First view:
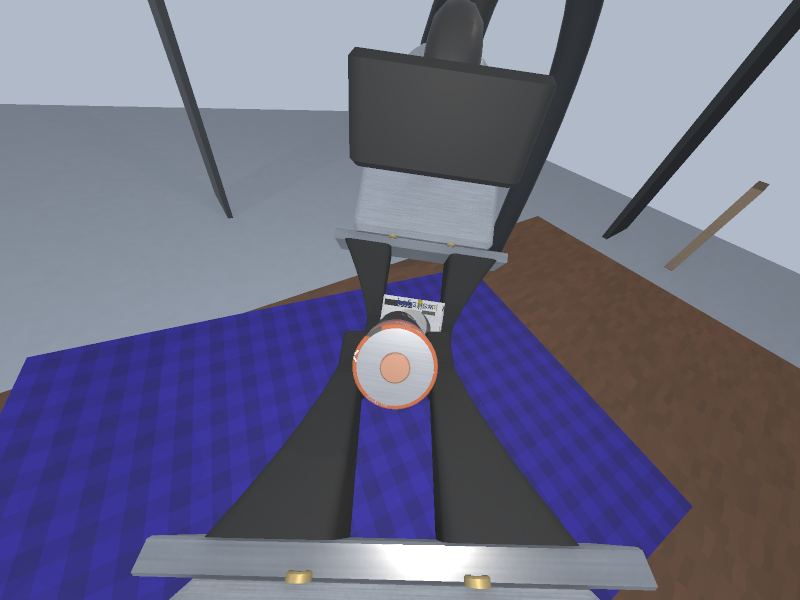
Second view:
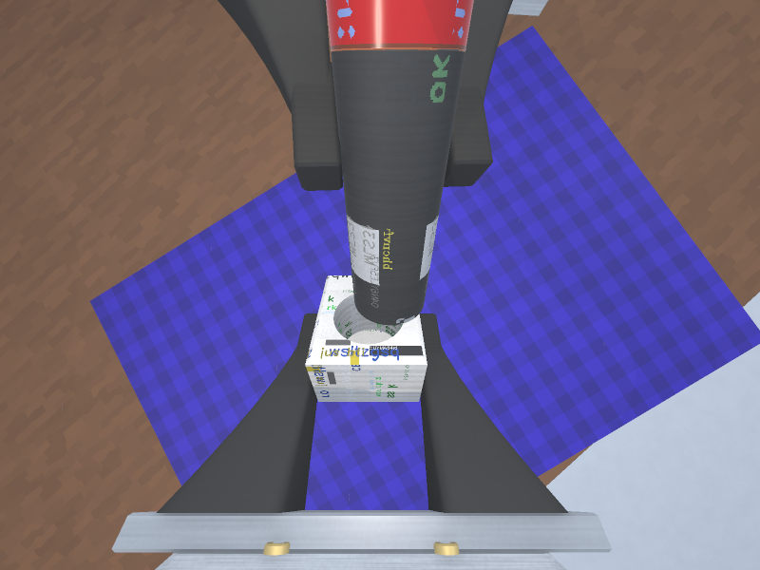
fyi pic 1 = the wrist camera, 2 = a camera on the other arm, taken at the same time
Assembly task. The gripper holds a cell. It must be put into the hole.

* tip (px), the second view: (389, 299)

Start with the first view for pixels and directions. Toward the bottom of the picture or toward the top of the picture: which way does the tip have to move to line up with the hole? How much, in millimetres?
0 mm
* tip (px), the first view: (397, 331)

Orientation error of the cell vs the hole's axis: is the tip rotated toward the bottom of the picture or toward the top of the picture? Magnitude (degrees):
0 degrees
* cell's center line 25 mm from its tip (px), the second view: (391, 223)

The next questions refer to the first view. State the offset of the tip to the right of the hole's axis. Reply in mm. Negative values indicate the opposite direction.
-6
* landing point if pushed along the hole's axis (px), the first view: (397, 330)
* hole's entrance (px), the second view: (368, 315)
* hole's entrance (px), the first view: (409, 330)
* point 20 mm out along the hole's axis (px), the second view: (366, 263)
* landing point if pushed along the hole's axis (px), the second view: (388, 312)
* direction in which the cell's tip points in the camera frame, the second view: [0.00, 0.75, 0.66]
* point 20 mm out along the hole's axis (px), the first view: (411, 335)
